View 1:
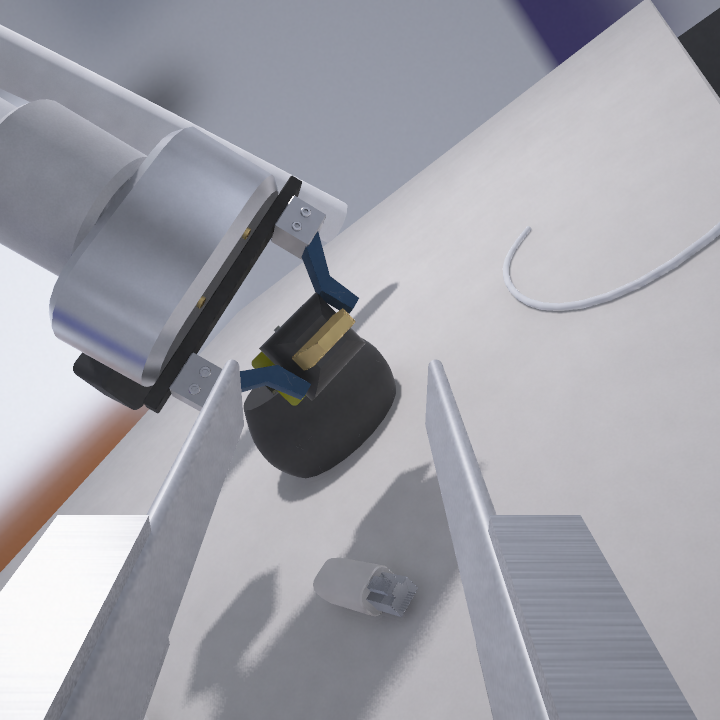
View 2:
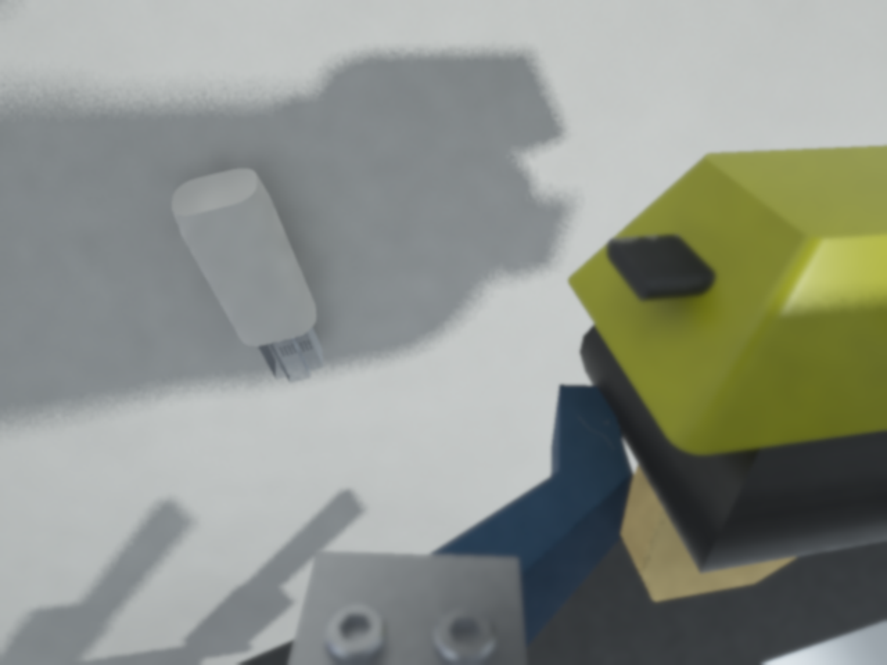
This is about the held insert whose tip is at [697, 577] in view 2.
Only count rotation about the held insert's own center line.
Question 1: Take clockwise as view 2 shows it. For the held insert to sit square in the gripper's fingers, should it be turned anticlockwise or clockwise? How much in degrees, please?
Clockwise, 14 deg
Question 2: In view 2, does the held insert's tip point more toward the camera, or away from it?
Away
